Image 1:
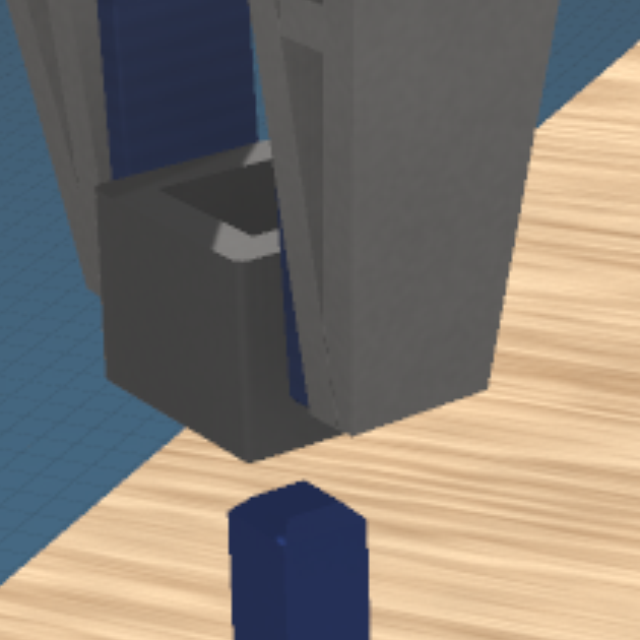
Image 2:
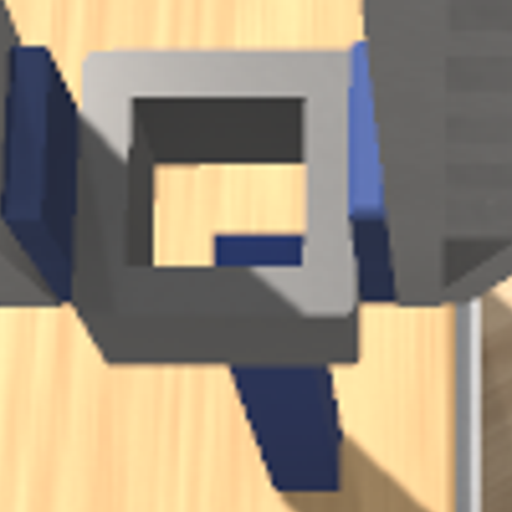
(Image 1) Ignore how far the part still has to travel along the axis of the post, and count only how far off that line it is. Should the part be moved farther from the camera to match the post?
No
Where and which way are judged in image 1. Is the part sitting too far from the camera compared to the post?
Yes
